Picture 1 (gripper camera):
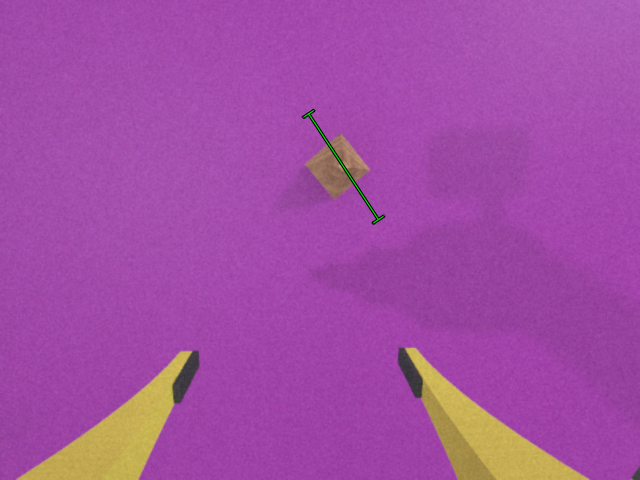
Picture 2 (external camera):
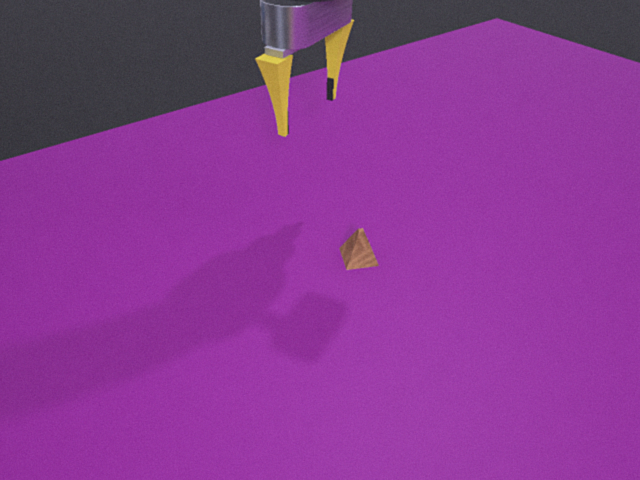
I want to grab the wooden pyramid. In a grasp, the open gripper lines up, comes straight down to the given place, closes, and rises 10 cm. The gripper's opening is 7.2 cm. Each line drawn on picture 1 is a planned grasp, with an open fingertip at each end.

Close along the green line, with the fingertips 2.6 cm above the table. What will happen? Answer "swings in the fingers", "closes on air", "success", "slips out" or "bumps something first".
success
